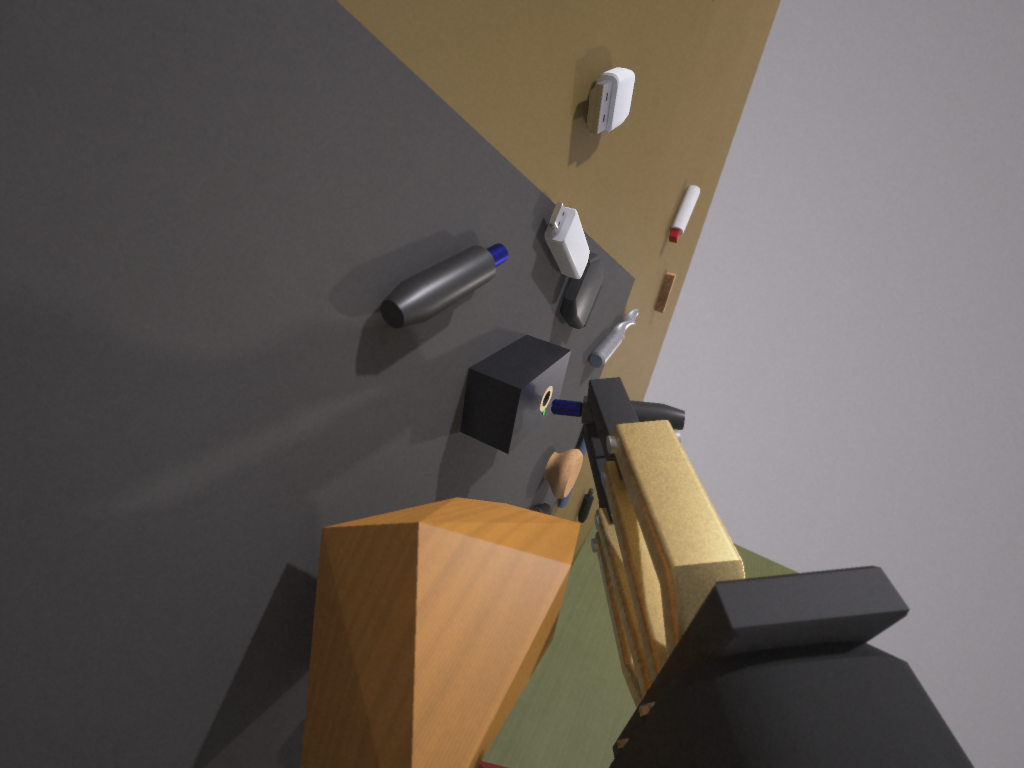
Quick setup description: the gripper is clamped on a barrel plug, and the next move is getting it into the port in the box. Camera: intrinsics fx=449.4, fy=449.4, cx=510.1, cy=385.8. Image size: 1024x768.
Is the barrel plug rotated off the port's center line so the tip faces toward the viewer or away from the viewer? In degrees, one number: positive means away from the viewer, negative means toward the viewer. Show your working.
If it were straight, the barrel plug would be seen about 75° from end-on
It's seen about 82° from end-on
Its tail end leans 82 - 75 = 7° away from the viewer, so its tip points toward the viewer
Answer: -7
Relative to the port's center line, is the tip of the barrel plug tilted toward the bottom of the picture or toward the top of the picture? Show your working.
Tip at (552, 406)
30 mm back along its center line: (639, 415)
If it were straight, that would be at (633, 439)
The difference has a component of 24.6 px toward the top of the picture
At about 2.96 px/mm, that's 24.6 / 2.96 = 8.3 mm
Its tail end leans asin(8.3 / 30) = 16° that way, so its tip points toward the bottom of the picture
Answer: down
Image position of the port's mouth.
(546, 398)
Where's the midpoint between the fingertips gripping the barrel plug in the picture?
(600, 409)
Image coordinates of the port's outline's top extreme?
(549, 390)
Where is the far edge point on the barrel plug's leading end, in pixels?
(552, 406)
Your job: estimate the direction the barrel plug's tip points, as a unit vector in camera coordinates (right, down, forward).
[-0.97, -0.09, 0.24]
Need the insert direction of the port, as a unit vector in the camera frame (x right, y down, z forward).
[-0.87, -0.35, 0.35]
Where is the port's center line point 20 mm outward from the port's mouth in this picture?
(597, 419)
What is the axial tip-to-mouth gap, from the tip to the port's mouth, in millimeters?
3.5
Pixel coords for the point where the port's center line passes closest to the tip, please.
(555, 402)
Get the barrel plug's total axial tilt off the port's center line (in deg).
17
